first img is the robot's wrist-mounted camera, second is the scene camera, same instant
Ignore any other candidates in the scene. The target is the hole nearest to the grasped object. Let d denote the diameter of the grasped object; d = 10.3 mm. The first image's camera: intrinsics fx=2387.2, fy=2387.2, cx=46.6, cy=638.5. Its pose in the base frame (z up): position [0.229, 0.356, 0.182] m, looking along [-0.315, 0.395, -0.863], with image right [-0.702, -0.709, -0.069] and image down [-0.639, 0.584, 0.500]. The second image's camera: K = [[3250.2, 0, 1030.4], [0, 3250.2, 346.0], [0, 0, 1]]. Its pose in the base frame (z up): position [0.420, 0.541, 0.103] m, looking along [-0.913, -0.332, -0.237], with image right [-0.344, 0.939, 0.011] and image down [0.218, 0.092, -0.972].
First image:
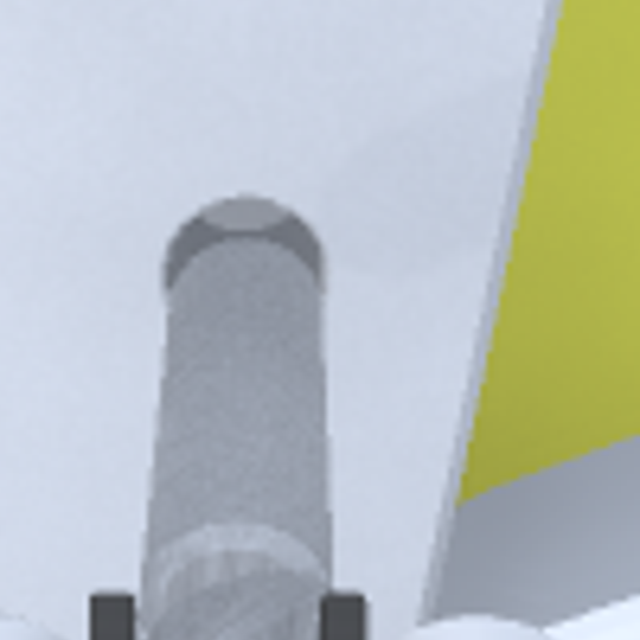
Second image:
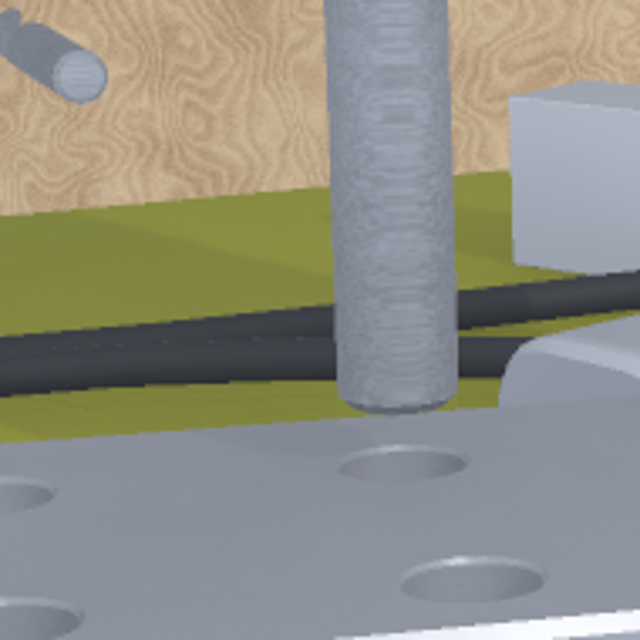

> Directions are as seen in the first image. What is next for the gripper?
It's lined up and straight, so guide it straight in.
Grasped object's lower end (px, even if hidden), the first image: x=245, y=305
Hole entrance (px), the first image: x=245, y=277
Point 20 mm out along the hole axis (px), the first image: x=246, y=396
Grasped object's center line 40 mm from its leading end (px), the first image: x=236, y=592
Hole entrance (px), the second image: x=402, y=462
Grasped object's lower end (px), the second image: x=398, y=402
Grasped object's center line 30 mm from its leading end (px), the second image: x=387, y=58
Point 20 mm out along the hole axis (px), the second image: x=394, y=237
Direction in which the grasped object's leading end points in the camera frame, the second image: [-0.02, 0.97, 0.25]
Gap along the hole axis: 5.4 mm
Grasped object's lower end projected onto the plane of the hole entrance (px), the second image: x=401, y=463
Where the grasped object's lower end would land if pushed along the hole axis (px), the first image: x=245, y=275
